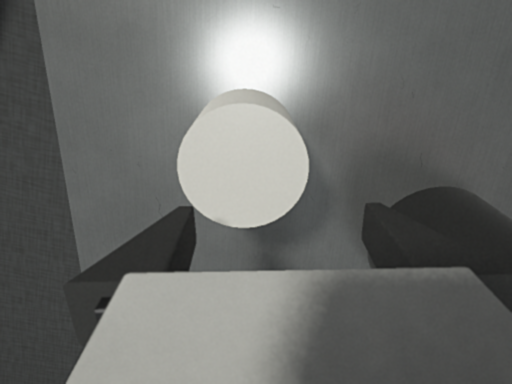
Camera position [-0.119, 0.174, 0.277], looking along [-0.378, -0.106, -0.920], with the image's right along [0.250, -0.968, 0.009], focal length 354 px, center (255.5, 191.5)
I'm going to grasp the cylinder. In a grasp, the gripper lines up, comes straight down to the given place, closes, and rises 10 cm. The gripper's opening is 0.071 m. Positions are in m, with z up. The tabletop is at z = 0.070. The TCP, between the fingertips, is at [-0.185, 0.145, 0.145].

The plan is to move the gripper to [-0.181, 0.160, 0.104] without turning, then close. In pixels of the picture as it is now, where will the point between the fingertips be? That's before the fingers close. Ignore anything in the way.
[248, 173]

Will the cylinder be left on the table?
No

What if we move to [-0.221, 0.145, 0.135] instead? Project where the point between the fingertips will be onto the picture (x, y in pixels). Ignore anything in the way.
[257, 277]

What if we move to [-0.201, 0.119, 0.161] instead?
[333, 289]

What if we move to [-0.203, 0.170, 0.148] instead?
[213, 250]

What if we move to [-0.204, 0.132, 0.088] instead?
[284, 211]

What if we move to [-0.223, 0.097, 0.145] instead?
[355, 312]

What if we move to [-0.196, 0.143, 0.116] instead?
[273, 217]

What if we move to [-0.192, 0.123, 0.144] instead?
[322, 246]

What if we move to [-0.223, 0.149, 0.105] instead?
[250, 246]
